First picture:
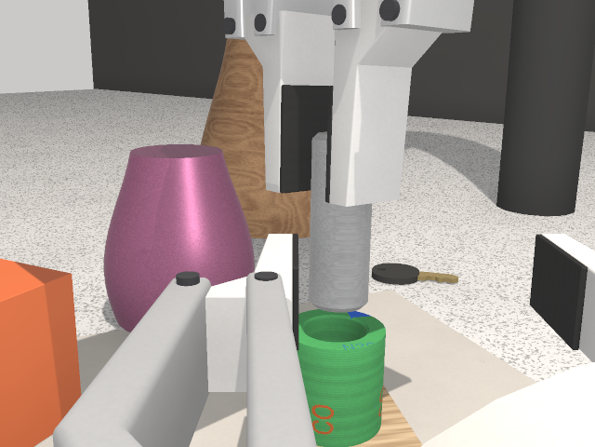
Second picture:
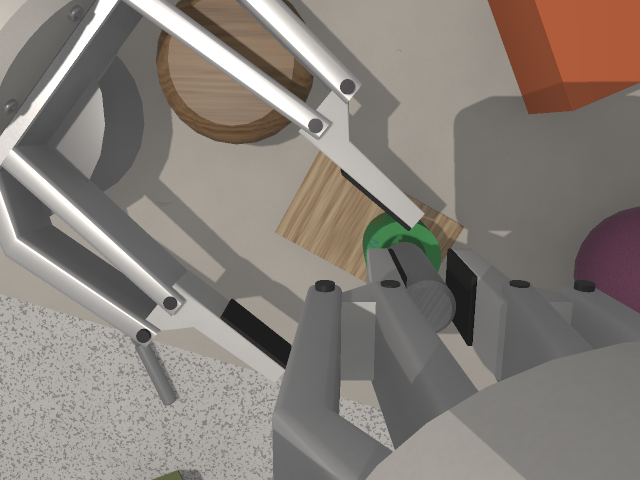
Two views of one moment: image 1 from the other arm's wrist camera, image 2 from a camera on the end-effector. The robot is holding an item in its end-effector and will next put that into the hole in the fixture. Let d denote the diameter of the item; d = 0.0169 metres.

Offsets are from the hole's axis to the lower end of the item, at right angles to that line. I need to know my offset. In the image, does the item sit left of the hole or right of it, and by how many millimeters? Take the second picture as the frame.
Left of it, 1 mm
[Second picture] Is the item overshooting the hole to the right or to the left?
left
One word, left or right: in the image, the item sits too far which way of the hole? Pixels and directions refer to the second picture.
left
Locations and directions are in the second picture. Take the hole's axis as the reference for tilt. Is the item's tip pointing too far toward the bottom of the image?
No
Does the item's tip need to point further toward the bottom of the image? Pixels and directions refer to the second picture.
Yes
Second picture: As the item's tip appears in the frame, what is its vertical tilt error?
Tip tilted up
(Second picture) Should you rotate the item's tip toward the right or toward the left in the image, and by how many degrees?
Toward the right, 2°
